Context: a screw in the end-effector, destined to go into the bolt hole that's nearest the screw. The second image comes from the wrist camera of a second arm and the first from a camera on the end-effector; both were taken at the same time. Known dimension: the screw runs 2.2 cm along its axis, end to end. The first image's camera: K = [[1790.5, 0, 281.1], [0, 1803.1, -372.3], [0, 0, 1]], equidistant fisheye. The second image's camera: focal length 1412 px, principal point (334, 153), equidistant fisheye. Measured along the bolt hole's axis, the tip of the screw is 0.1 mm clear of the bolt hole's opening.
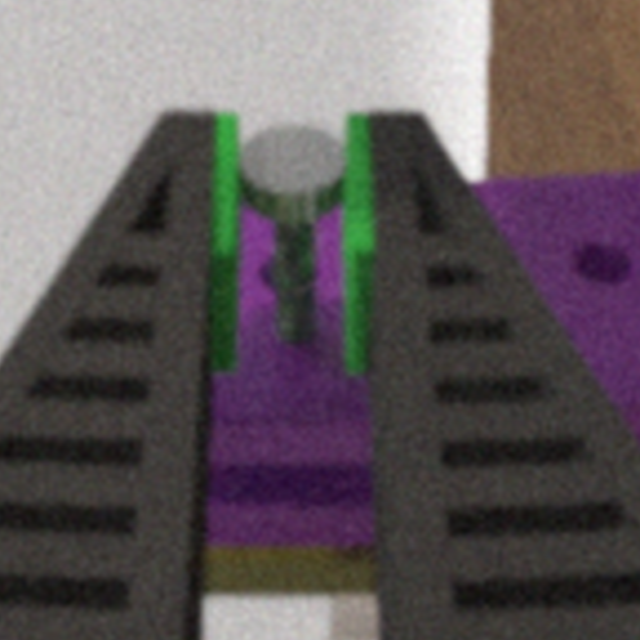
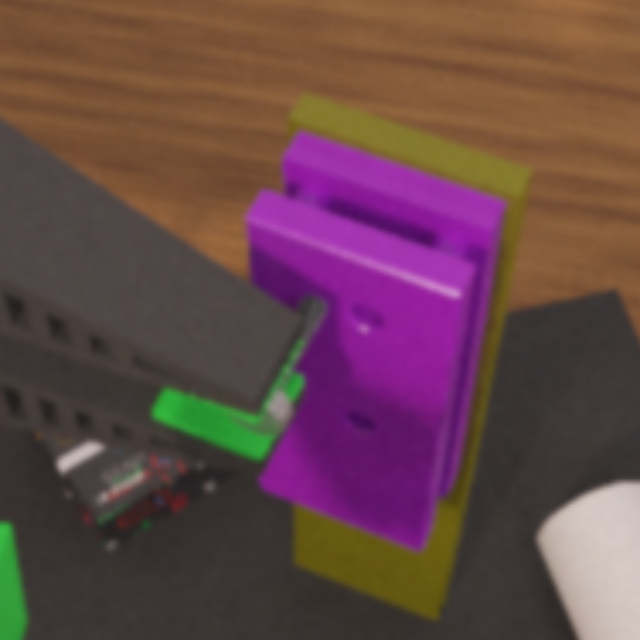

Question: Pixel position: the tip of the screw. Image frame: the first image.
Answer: (297, 331)
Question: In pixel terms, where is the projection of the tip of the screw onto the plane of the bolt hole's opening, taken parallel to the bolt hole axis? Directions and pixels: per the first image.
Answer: (297, 332)
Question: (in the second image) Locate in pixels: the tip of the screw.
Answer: (315, 303)
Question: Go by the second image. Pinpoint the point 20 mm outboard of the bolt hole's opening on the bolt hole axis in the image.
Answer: (309, 425)
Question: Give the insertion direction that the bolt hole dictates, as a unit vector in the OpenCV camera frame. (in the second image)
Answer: [0.41, -0.68, 0.61]
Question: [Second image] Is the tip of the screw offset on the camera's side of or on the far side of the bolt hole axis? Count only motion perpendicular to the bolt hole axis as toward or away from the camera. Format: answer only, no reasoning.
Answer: Far side
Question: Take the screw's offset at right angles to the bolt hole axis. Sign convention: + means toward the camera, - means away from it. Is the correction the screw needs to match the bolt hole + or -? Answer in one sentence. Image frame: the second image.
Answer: The correction is +.
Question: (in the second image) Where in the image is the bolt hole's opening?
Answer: (366, 319)
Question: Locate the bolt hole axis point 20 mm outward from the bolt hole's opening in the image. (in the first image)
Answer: (287, 113)
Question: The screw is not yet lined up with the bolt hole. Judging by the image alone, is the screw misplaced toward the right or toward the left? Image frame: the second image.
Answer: Toward the left
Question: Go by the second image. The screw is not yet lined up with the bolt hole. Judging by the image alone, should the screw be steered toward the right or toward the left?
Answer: Toward the right
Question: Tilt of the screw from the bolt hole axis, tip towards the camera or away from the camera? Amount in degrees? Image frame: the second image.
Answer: Can't tell exactly from this view: probably between 20.0 degrees towards and 9.0 degrees away. I'd look again from closer, or from another side.
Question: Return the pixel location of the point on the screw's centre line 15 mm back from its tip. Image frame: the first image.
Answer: (294, 214)
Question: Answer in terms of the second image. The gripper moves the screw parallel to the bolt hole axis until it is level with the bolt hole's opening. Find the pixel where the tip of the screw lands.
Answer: (315, 302)
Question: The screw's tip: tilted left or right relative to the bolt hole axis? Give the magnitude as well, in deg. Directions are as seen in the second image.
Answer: Hard to tell from this view: somewhere between 29.0 degrees left and 4.0 degrees right. A closer look or another angle would help.
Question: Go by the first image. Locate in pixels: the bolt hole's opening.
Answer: (291, 272)
